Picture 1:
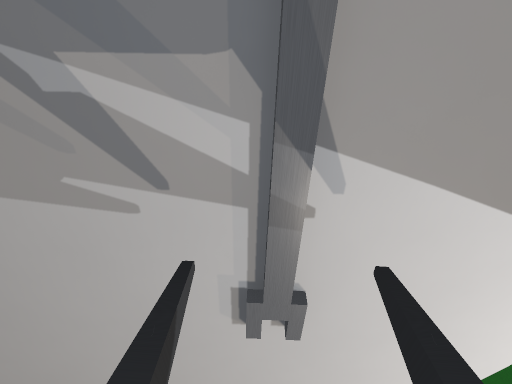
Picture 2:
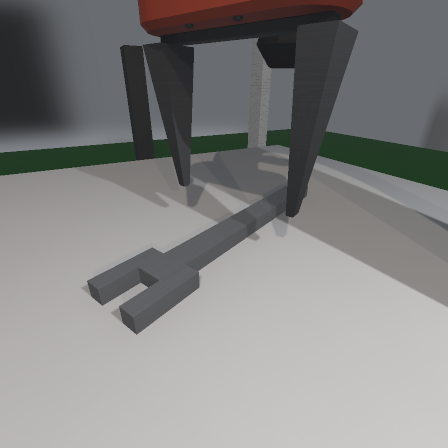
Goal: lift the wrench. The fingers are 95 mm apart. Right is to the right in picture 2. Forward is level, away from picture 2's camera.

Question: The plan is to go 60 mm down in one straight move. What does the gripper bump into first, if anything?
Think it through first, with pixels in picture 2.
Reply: Path of the gripper's tip: (231, 198) to (229, 263)
Height above the table: 34 mm to -27 mm
After 34 mm, a finger hits the table at (283, 255).
Answer: The table
